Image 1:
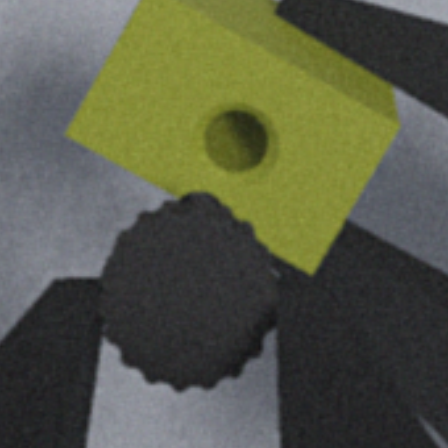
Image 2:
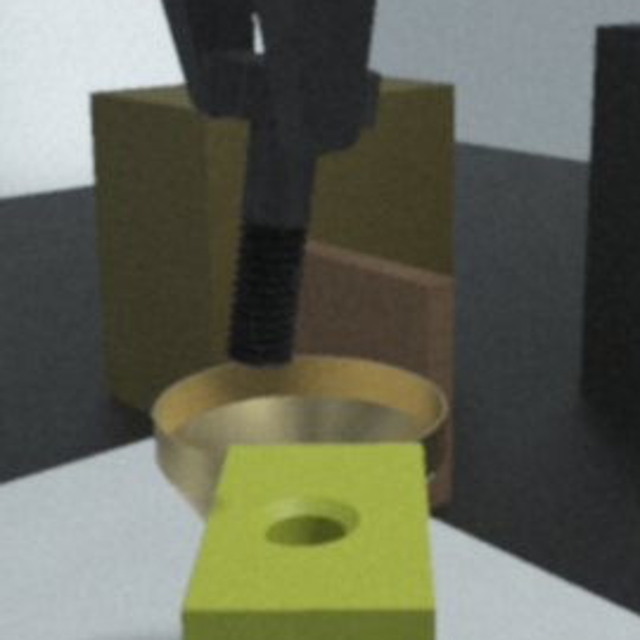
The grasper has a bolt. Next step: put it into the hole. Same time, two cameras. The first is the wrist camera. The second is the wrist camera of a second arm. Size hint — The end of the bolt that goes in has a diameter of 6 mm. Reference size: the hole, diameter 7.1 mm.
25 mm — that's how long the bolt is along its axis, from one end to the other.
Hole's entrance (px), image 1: (235, 145)
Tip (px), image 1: (198, 219)
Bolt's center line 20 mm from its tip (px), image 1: (190, 282)
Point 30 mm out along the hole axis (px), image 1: (213, 262)
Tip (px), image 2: (259, 357)
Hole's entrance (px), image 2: (304, 520)
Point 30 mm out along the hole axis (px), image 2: (294, 179)
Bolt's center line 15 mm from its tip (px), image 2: (278, 184)
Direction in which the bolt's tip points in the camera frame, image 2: [-0.13, 0.97, 0.23]
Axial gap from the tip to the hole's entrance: 14 mm
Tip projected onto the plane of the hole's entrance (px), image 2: (265, 515)
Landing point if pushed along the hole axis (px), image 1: (210, 167)
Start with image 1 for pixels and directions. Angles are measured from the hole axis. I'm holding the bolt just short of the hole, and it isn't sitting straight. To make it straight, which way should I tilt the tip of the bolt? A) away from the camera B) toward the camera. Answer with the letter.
B
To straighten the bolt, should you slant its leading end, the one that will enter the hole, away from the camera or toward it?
toward
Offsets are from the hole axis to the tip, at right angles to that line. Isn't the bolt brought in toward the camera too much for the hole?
No
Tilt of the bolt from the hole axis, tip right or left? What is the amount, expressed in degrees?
Left, 1 degree
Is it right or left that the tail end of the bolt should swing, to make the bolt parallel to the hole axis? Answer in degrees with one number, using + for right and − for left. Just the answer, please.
-1
